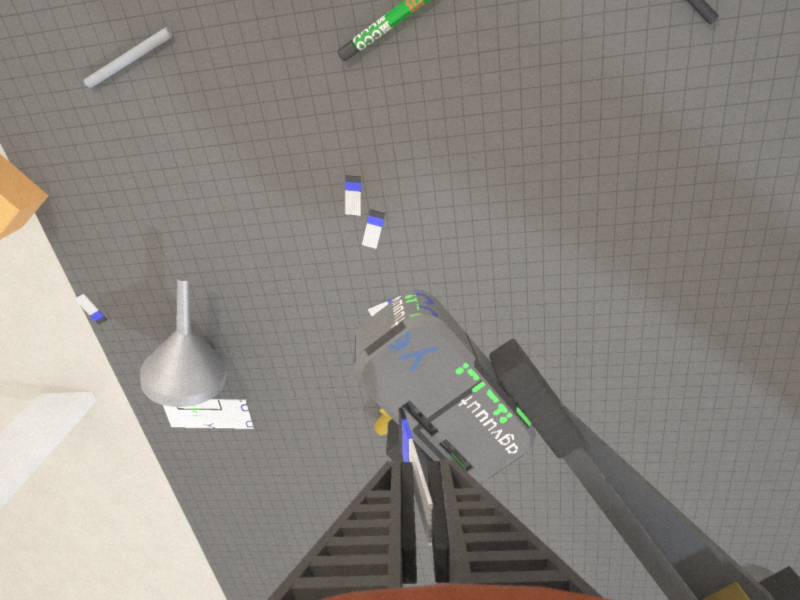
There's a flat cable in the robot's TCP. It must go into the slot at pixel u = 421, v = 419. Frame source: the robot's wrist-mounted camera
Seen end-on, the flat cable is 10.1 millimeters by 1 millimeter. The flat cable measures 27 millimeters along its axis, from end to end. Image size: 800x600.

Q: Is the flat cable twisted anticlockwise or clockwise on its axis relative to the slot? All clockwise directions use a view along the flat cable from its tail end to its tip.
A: Clockwise

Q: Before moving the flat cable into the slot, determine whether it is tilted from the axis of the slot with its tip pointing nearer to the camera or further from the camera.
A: Nearer

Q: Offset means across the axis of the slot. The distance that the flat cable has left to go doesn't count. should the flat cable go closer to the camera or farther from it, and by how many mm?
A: farther from the camera, 4 mm

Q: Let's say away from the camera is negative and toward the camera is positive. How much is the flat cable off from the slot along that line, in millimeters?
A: +4 mm

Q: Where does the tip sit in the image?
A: (401, 426)

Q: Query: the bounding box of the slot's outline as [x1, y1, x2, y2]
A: [402, 401, 439, 437]

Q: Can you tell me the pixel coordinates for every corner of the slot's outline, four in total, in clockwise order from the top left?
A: (402, 406), (409, 401), (439, 432), (432, 437)

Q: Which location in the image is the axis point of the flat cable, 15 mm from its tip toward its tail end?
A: (416, 476)

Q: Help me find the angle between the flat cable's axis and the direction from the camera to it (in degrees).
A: 41

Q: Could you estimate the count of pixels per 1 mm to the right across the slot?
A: 4.4

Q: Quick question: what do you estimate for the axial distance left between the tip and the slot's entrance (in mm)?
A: 6

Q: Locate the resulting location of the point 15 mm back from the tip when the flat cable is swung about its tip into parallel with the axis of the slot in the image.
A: (406, 473)

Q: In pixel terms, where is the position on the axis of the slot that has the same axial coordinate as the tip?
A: (424, 436)

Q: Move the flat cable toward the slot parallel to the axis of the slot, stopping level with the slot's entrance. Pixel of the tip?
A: (399, 409)
